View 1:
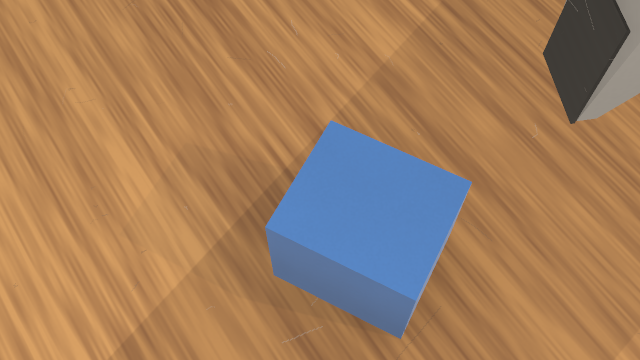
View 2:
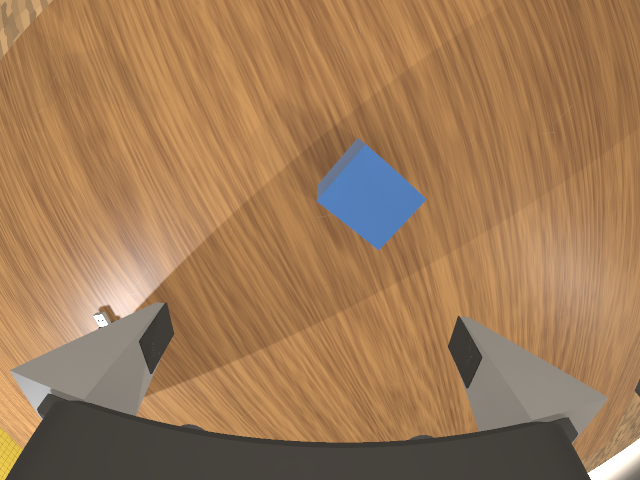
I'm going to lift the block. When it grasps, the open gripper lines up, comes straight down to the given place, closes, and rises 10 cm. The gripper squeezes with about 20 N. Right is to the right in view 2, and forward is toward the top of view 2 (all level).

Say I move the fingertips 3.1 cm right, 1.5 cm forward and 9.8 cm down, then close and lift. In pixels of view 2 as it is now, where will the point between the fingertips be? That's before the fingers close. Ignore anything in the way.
[372, 194]

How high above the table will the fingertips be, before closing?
0.8 cm

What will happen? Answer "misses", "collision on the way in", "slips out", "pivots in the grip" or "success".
success

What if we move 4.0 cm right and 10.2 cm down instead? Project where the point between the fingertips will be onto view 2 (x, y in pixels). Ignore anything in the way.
[386, 217]

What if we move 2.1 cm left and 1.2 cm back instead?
[245, 357]
